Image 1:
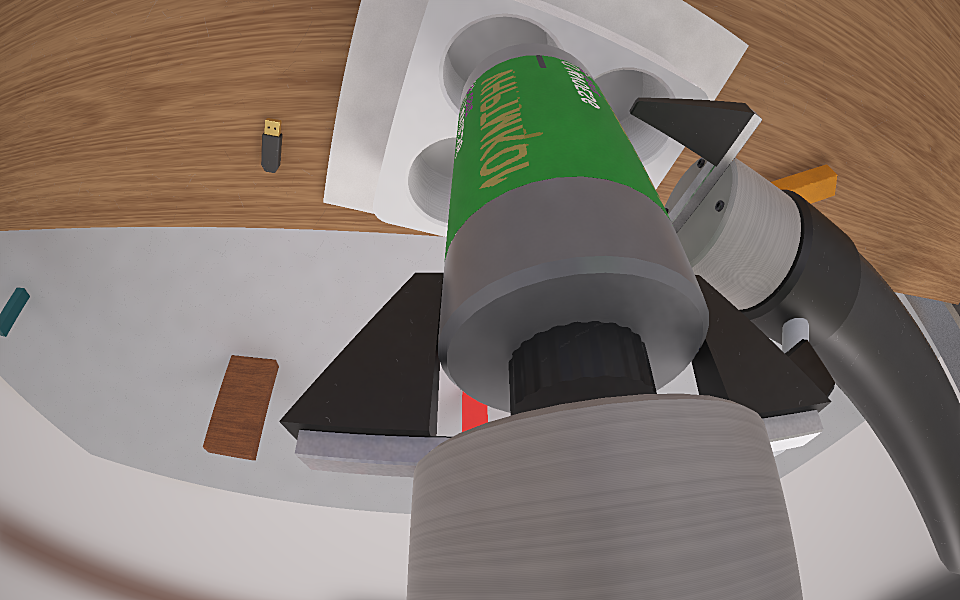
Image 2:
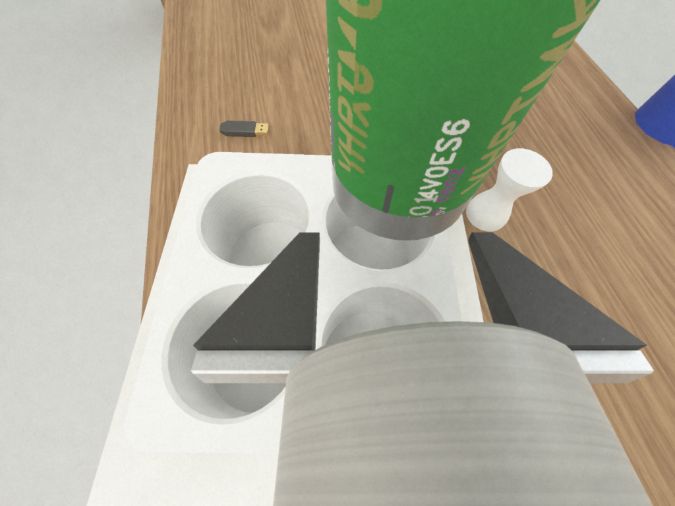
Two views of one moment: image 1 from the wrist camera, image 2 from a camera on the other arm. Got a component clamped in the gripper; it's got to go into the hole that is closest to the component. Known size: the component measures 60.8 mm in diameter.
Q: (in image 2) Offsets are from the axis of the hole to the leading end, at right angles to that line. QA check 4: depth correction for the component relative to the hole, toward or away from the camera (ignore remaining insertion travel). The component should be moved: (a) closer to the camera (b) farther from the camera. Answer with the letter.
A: b
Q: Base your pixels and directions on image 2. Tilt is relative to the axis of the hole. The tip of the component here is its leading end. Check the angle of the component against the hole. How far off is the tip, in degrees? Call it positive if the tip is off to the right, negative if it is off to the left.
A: +2°
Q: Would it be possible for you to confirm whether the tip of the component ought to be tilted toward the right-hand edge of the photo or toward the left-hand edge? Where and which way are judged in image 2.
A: It ought to be tilted toward the left-hand edge.
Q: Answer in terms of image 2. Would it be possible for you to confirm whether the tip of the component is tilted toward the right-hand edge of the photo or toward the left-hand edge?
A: It is tilted toward the right-hand edge.
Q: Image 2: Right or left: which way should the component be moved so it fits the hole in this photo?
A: left
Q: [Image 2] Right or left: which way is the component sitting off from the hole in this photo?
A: right
